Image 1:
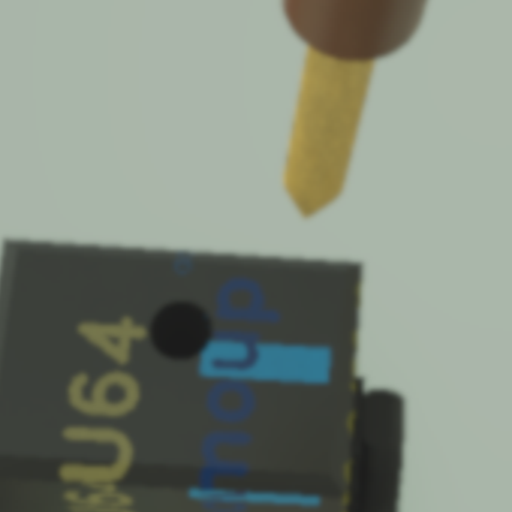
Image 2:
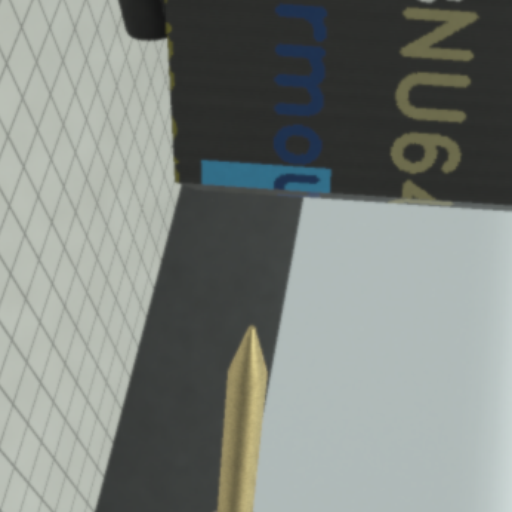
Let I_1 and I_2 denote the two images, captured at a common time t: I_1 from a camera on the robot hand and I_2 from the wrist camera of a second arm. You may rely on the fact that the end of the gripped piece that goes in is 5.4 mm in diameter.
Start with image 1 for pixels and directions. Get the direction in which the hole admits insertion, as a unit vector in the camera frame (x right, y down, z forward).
[-0.09, 0.45, 0.89]

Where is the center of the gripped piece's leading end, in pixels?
[306, 214]

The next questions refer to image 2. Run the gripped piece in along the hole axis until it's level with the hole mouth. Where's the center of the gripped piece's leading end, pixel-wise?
[251, 124]

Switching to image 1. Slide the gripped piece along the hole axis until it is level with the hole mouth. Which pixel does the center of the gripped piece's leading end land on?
[302, 329]

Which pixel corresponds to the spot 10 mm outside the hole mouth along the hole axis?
[177, 295]

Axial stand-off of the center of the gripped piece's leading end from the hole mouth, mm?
30.4 mm

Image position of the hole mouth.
[181, 330]

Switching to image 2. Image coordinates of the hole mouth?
[357, 136]

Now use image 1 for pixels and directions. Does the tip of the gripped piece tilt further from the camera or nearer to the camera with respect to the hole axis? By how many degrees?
1° further

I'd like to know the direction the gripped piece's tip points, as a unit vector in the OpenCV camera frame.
[-0.16, 0.44, 0.88]

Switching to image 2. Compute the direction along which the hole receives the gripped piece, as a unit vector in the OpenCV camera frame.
[0.06, -0.81, -0.58]

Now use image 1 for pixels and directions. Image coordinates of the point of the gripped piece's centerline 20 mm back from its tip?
[326, 122]

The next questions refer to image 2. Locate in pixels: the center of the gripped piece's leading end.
[251, 327]

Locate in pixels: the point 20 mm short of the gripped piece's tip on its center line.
[242, 434]

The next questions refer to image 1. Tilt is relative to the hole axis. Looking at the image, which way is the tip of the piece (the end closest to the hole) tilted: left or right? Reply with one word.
left

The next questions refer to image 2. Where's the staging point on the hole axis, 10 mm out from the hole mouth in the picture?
[352, 208]

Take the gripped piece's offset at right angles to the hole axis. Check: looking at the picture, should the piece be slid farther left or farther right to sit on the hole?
Farther right

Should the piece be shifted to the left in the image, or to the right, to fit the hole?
It should be shifted to the right.
